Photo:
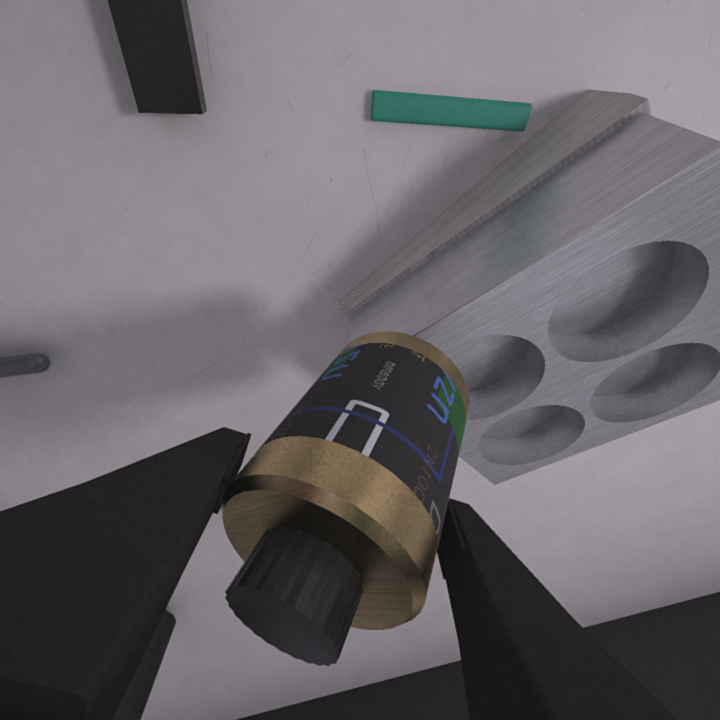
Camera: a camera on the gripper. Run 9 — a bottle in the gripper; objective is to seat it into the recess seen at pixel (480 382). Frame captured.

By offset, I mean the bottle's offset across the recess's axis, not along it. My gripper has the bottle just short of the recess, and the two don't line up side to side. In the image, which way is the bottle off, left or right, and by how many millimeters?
Left, 29.5 mm
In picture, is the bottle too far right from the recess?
No
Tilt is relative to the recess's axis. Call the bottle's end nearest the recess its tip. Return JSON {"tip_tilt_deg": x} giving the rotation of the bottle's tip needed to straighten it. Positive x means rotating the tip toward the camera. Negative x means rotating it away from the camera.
{"tip_tilt_deg": 20}
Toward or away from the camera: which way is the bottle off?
Toward the camera
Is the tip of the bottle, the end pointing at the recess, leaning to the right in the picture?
Yes
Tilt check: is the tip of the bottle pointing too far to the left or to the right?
right
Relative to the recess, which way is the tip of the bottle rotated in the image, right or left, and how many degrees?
Right, 20 degrees
